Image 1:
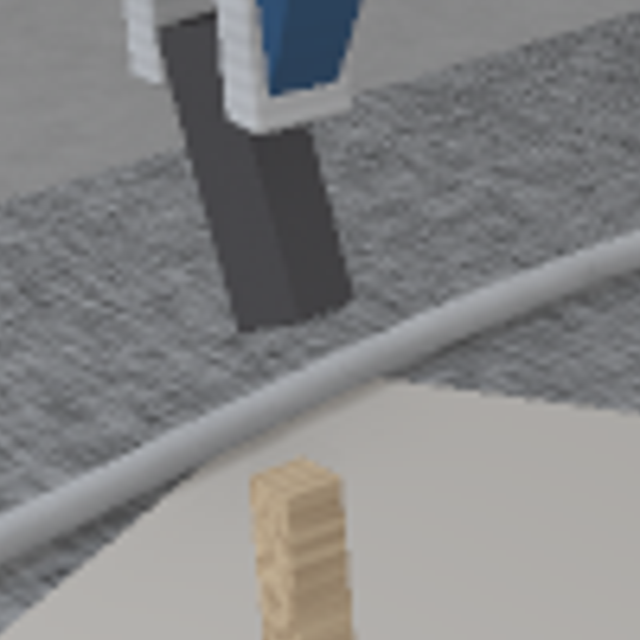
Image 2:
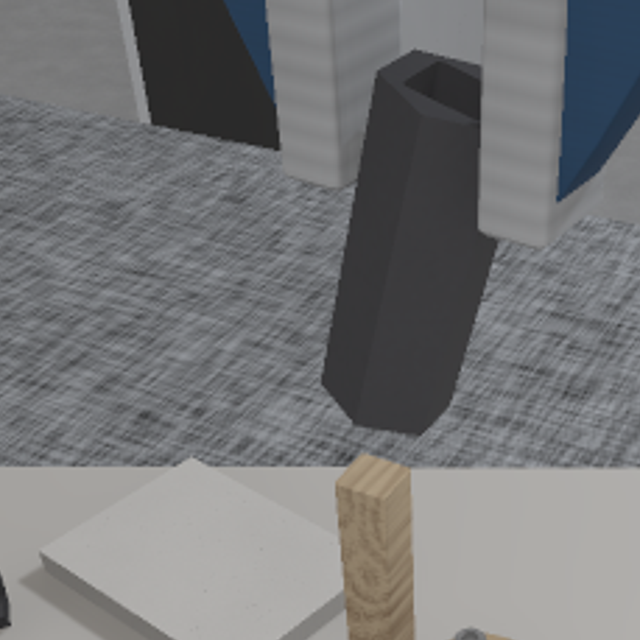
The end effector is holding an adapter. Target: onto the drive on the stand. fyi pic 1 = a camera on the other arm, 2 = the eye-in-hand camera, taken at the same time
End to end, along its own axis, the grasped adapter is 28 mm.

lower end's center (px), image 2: [385, 396]
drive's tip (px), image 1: [294, 477]
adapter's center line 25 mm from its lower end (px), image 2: [449, 130]
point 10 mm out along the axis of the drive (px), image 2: [368, 394]
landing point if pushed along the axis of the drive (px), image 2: [390, 511]
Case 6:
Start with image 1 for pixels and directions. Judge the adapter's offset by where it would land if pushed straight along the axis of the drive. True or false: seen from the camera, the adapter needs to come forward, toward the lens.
True
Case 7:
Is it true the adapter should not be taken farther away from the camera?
Yes
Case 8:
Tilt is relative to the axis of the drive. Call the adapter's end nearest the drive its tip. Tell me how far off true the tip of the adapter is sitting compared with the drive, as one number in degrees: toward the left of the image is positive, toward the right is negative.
-10°
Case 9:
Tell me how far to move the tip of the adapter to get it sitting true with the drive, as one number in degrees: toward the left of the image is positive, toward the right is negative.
10°
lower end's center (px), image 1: [294, 311]
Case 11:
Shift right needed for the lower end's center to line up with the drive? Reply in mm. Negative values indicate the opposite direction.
-1.2
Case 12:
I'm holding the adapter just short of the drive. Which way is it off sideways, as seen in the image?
Right.
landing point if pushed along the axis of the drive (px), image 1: [305, 447]
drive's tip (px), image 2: [373, 475]
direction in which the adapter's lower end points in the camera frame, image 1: [0.27, 0.95, 0.17]
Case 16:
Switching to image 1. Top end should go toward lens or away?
toward
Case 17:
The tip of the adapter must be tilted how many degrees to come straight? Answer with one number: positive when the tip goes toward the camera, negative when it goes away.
-10°
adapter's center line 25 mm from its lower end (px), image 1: [223, 47]
